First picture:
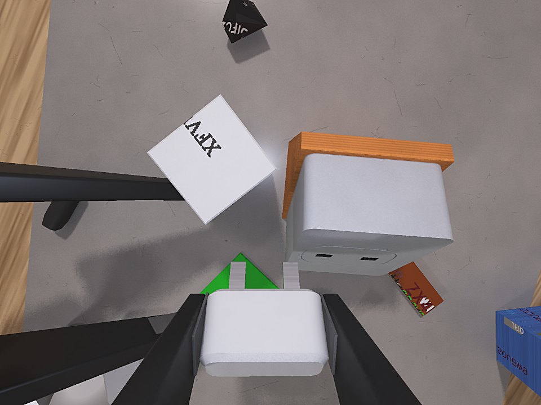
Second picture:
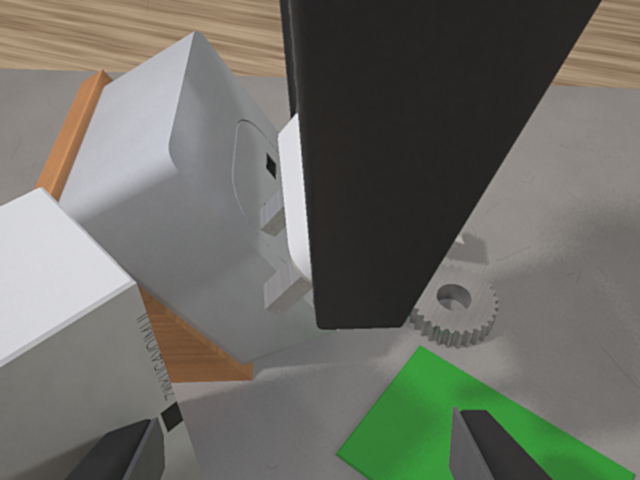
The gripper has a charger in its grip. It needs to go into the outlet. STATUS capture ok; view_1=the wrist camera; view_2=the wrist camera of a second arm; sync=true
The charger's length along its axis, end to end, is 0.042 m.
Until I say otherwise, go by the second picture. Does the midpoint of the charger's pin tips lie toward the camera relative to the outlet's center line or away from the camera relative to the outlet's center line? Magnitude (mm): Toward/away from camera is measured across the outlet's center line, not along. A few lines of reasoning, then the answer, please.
The second picture: leading end at (268,260), outlet at (270,191)
The first picture: leading end at (264,263), outlet at (346,257)
Let g be the gap along the axis, d the offset away from the second picture's camera, and s the offset downward in the second picture
s ≈ 15.0 mm
In the second picture it looks -6.9 mm out along the axis: 0.93 g + 0.38 d - 0.02 s = -6.9
In the first picture it looks -34.5 mm across the axis (right is positive): 0.57 d - 0.82 s = -34.5
Solving: g = 8.8 mm, d = -38.9 mm
Answer: 38.9 mm toward
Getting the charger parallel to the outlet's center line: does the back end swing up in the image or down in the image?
Down
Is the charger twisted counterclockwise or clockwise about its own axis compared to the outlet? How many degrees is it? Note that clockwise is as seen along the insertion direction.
2° counterclockwise
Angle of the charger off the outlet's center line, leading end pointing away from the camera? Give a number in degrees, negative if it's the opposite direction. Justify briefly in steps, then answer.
If it were straight, the charger would be seen about 65° from end-on
It's seen about 54° from end-on
Its back end leans 65 - 54 = 11° toward the camera, so its leading end points away from the camera
Answer: 11
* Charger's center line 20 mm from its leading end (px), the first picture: (264,307)
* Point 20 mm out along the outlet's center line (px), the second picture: (333,161)
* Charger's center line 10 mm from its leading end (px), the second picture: (296,232)
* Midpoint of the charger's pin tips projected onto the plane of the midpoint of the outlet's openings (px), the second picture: (234,275)
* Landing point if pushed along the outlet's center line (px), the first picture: (265,244)
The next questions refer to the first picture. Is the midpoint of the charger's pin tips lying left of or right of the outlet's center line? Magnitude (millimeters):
37.1 mm left
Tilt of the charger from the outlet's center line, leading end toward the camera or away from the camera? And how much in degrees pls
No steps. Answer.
20° away
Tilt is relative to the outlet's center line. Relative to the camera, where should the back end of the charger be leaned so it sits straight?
Away from the camera
